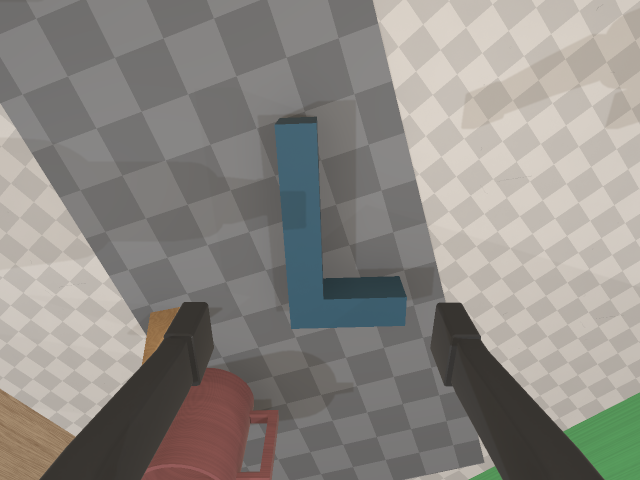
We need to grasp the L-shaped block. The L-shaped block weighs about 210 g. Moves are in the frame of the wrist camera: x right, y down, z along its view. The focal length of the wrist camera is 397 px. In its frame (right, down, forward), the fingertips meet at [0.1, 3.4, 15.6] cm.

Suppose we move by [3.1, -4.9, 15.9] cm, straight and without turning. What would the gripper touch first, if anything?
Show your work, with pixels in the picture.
Path of the gripper's tip: [322, 326] to [359, 221]
Height above the table: 18.0 cm to 1.5 cm
After 14.9 cm, a finger hits the L-shaped block at [297, 213].
Answer: The L-shaped block
